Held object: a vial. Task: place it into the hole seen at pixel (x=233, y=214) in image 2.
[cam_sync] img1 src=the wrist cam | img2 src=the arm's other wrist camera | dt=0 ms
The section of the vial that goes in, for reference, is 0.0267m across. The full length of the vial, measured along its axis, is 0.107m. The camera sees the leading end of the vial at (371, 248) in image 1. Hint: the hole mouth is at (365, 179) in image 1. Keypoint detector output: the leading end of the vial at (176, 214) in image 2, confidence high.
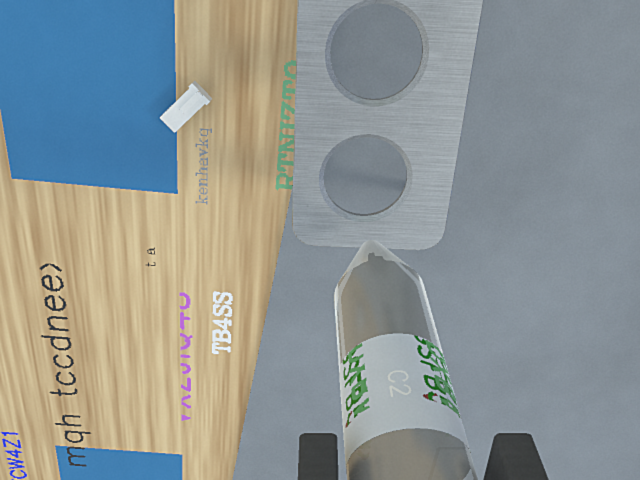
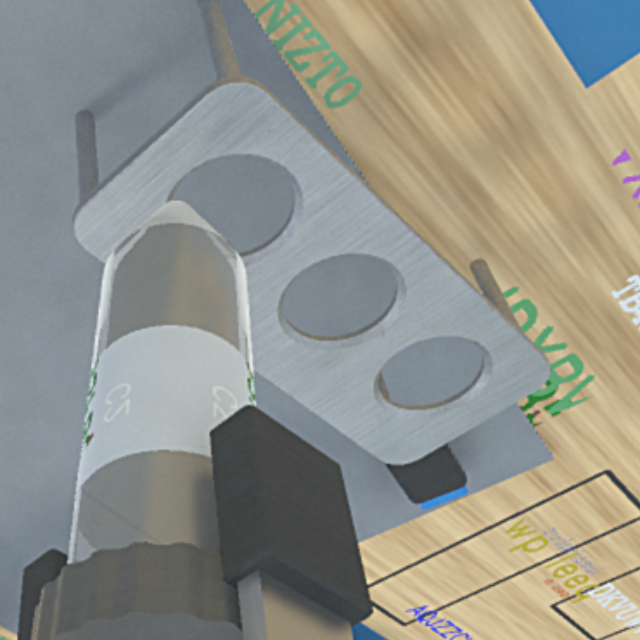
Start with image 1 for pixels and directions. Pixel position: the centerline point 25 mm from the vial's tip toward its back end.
(379, 298)
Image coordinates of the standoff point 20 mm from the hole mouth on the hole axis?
(370, 203)
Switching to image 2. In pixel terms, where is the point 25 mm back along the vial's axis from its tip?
(174, 287)
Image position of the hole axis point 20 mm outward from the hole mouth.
(246, 271)
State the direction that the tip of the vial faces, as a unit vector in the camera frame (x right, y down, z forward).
[0.06, -0.64, 0.76]
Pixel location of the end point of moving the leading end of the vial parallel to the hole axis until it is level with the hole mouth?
(169, 174)
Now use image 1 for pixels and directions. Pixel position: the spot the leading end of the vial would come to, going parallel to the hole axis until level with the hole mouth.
(367, 228)
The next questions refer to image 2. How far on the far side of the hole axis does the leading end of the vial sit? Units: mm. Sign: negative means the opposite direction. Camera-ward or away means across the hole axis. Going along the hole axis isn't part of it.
-14.1
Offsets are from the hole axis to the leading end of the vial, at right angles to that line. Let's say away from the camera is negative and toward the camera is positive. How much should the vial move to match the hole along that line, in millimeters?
-14.1 mm
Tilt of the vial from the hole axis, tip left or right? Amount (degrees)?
5.7° right
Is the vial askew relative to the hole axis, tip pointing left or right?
Right
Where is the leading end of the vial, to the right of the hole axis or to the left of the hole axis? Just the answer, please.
Left
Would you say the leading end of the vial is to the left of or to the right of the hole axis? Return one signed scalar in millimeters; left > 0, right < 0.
11.9
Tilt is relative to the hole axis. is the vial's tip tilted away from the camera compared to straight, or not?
yes
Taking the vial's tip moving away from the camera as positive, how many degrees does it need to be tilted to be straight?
-5.4°
